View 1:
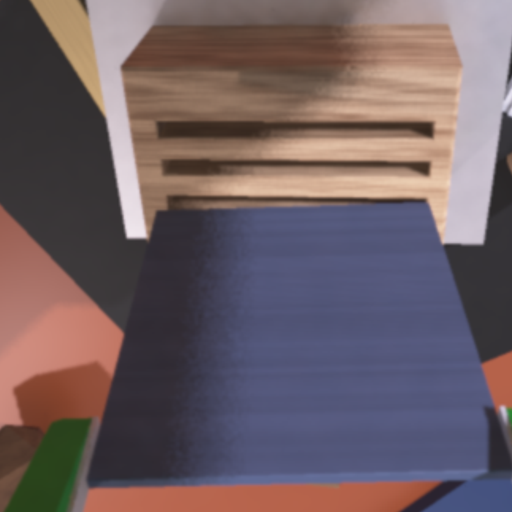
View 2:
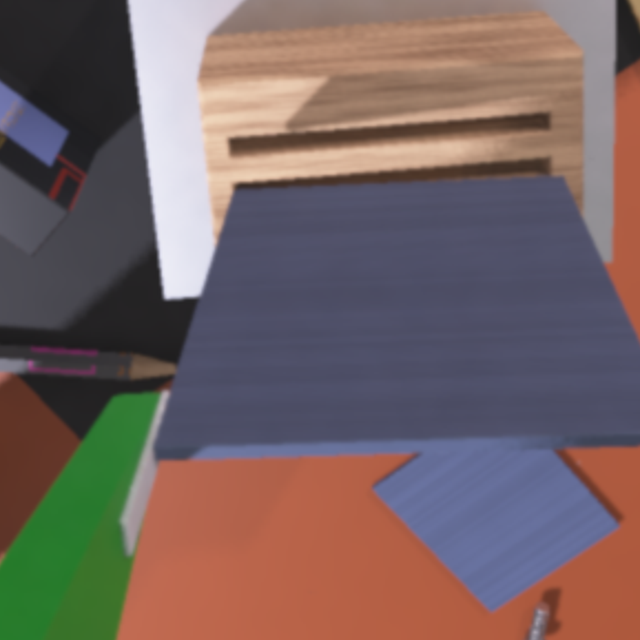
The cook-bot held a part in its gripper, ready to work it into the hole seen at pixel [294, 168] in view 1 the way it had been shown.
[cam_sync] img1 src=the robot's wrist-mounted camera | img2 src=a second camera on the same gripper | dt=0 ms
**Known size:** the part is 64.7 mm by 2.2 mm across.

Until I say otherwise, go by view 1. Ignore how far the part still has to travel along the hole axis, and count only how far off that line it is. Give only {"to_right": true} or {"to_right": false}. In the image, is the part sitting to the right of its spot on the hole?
{"to_right": true}
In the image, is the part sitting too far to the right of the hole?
Yes
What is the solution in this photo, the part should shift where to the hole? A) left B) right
A
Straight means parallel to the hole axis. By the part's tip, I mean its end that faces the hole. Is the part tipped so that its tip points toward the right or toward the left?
Its tip points toward the left.
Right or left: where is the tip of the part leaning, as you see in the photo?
left
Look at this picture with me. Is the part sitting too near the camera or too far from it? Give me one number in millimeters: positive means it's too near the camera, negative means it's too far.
-4 mm
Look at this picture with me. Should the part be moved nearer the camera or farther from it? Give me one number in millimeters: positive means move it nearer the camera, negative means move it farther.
+4 mm
